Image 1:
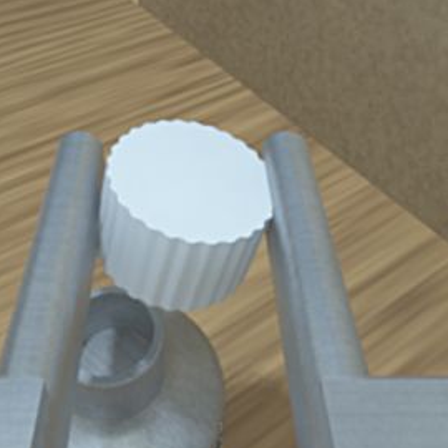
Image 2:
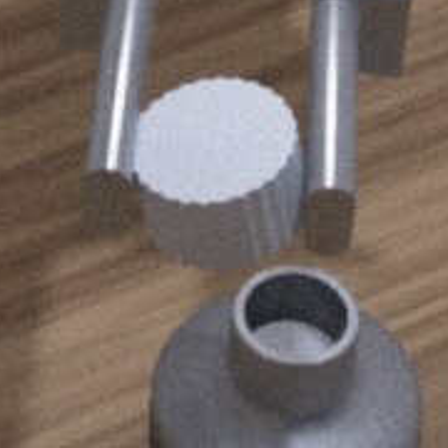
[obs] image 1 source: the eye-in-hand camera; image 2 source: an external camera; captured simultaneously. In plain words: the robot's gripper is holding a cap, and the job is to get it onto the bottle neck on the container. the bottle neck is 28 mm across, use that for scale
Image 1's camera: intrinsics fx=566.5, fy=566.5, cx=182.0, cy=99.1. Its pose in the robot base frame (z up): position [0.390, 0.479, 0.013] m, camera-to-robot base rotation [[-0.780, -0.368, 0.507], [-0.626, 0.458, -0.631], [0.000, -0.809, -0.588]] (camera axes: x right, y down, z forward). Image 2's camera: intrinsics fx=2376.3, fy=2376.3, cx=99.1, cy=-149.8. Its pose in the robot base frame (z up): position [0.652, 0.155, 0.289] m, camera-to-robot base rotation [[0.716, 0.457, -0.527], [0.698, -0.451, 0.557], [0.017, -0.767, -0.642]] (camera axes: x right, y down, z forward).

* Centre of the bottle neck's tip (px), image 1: (109, 331)
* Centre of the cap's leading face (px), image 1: (173, 241)
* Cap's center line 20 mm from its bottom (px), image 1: (192, 176)
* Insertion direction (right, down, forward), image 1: [0.00, 0.81, 0.59]
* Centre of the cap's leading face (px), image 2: (227, 206)
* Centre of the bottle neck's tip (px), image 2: (296, 313)
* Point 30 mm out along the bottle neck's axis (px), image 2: (306, 222)
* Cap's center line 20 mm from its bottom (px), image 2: (212, 140)
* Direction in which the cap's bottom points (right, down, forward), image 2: [0.19, 0.76, 0.62]
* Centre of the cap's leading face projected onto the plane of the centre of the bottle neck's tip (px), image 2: (219, 310)
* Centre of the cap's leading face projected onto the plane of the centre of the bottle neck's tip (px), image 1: (174, 328)
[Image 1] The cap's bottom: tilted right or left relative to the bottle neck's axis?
Left
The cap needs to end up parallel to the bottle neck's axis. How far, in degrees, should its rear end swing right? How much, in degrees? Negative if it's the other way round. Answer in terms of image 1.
-12
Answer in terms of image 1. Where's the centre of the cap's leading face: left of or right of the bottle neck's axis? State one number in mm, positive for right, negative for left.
17
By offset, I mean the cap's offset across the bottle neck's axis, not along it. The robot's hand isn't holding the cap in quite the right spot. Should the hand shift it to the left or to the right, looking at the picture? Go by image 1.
It should shift it to the left.
